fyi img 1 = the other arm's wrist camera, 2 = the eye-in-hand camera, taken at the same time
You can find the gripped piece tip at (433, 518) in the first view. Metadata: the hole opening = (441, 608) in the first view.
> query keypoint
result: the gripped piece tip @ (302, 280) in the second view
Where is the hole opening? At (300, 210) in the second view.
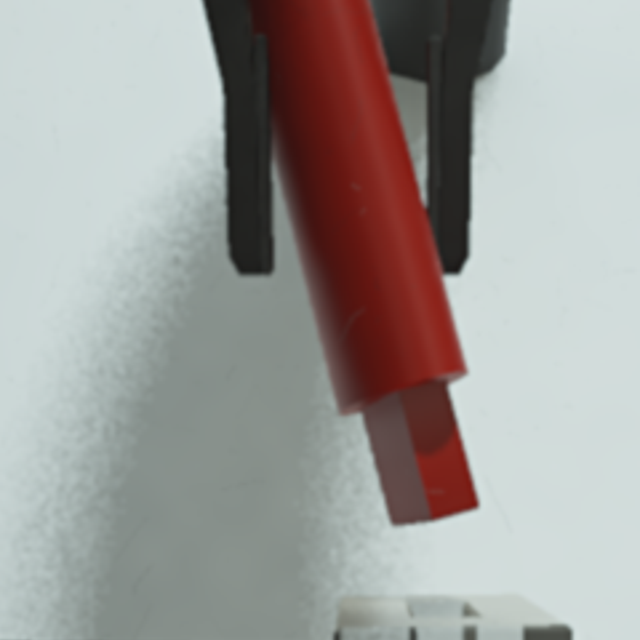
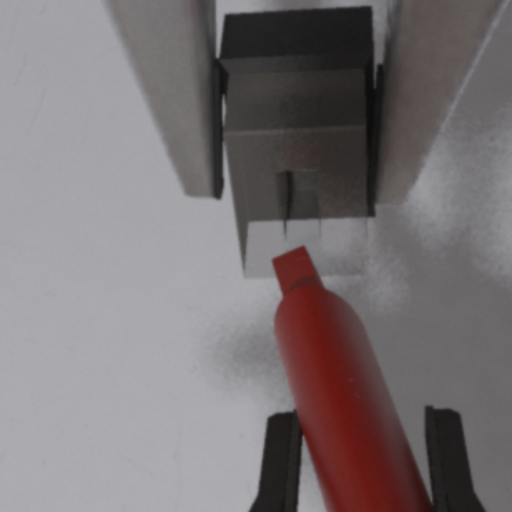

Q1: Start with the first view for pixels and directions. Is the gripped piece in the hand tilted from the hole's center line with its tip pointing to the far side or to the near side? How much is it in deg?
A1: Far side, 1 degree
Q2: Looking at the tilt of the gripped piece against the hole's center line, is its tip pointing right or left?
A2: Right
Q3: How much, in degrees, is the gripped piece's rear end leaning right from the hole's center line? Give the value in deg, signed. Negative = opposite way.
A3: -14
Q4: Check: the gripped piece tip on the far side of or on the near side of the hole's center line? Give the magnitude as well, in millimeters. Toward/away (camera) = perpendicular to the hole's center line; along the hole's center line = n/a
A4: Far side, 6 mm
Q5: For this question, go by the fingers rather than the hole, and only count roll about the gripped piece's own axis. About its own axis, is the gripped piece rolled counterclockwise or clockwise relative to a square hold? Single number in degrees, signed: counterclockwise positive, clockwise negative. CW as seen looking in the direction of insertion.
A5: 16
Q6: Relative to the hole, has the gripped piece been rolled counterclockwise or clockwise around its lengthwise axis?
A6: Counterclockwise
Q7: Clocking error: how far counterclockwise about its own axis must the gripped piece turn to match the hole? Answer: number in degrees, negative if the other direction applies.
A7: -16
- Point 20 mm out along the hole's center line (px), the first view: (438, 394)
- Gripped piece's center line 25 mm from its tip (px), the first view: (370, 278)
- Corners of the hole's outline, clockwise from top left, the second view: (278, 173), (316, 171), (320, 244), (285, 245)
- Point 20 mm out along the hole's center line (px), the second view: (296, 309)
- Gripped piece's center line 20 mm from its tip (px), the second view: (337, 382)
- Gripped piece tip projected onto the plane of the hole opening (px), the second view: (303, 242)
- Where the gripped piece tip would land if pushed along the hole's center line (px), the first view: (434, 601)
